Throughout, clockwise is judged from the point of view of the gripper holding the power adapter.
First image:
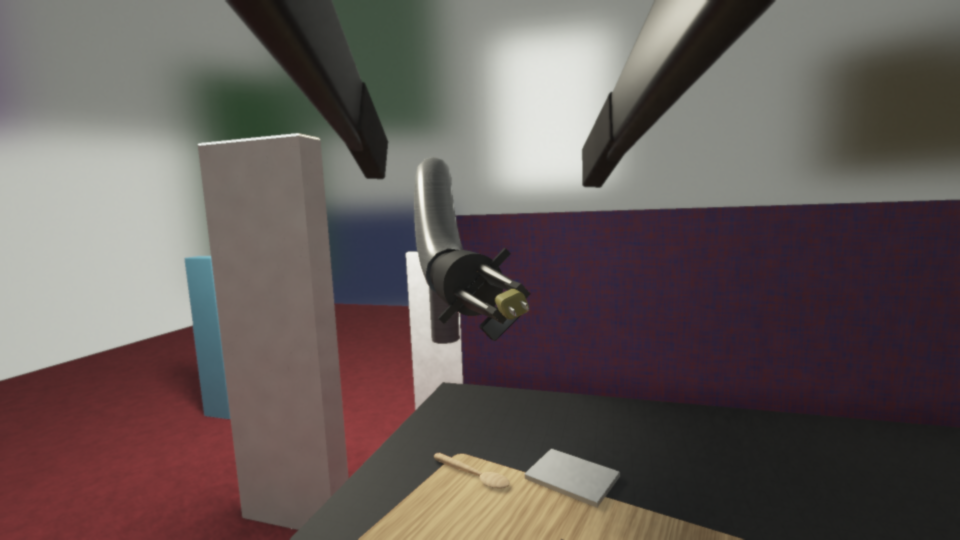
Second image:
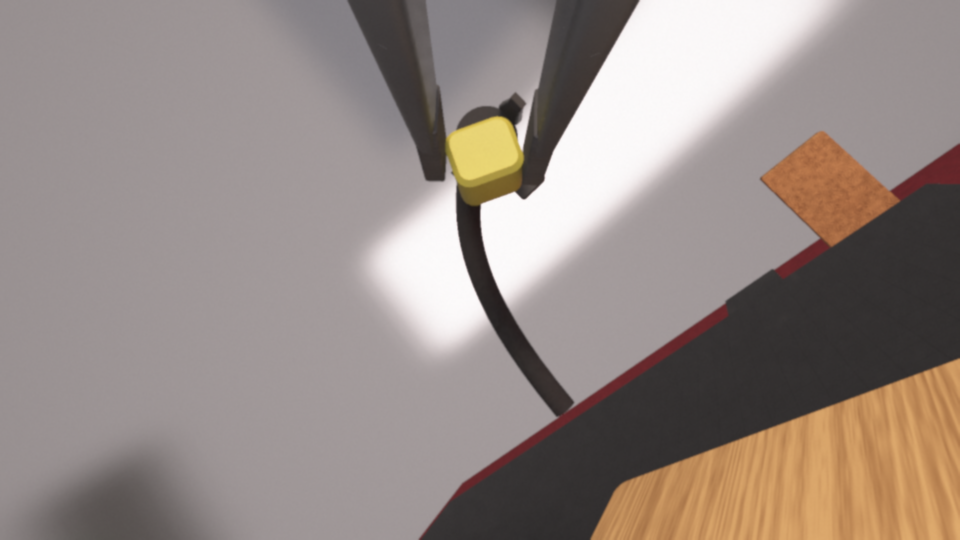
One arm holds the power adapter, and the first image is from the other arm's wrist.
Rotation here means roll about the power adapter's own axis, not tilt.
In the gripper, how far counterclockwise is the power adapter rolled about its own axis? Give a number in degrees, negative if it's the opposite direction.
21
